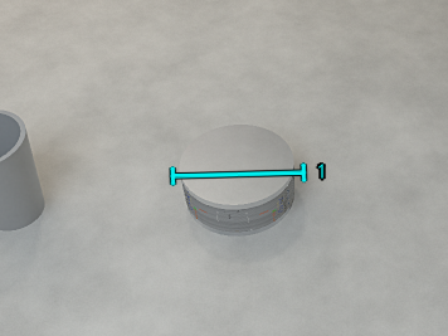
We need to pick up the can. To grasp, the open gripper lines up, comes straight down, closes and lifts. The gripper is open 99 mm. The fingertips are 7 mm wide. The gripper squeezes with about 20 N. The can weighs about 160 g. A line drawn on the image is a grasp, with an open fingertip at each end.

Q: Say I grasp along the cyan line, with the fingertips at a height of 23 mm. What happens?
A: It's held firmly, and lifts cleanly.
